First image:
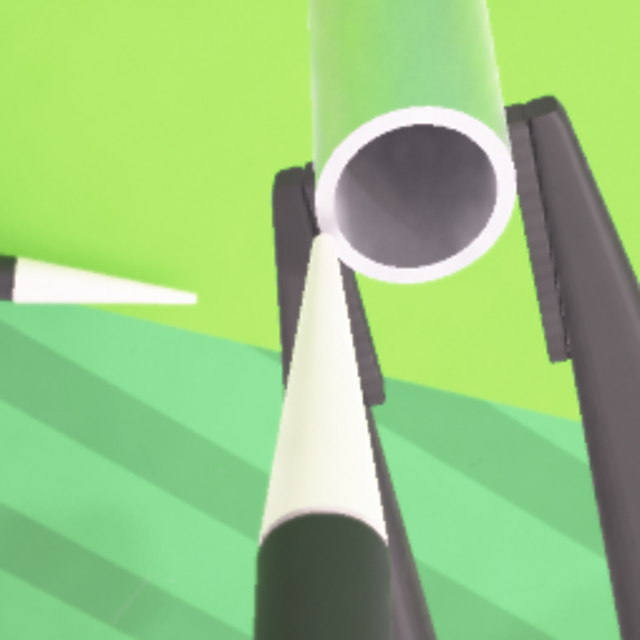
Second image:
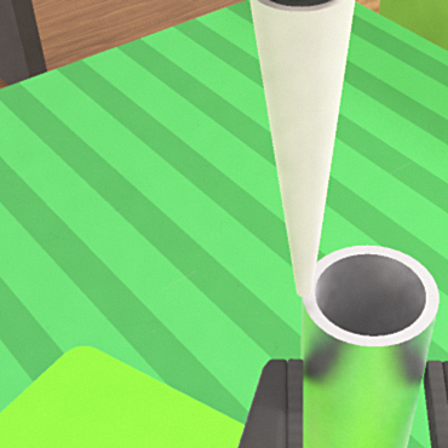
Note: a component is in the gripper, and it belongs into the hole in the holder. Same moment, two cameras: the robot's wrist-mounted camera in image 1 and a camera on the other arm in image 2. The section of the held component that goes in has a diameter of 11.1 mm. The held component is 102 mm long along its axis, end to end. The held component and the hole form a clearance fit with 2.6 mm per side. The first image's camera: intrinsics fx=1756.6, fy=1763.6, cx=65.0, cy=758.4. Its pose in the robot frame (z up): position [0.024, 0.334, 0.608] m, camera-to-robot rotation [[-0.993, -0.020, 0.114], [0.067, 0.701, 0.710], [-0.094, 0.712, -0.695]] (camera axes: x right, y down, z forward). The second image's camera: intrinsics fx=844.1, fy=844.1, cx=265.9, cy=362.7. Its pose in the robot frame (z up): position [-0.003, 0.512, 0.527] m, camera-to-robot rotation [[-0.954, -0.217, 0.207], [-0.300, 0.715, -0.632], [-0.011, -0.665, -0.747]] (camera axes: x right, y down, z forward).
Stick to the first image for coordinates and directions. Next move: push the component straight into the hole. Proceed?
Not yet. Move the component 9.3 mm to the right and 2.7 mm nearer to the camera. Then slide it straight in.

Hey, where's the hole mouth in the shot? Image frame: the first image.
[415, 198]

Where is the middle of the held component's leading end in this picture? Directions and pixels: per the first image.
[323, 243]

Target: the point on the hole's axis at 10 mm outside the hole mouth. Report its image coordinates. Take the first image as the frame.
[420, 256]

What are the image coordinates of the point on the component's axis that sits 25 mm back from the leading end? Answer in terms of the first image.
[323, 398]

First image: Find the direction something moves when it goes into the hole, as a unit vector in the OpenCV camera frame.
[0.07, -0.76, 0.65]

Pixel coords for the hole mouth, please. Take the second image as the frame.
[370, 293]

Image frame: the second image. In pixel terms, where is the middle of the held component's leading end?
[304, 291]

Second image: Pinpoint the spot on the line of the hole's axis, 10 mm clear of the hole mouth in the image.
[376, 244]

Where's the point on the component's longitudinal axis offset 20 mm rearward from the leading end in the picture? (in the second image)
[303, 182]

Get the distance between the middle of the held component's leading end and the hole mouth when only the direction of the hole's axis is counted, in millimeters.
1.6

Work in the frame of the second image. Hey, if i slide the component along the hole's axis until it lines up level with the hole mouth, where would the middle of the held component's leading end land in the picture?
[304, 298]

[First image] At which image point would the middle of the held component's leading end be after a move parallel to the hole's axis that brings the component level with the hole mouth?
[323, 233]
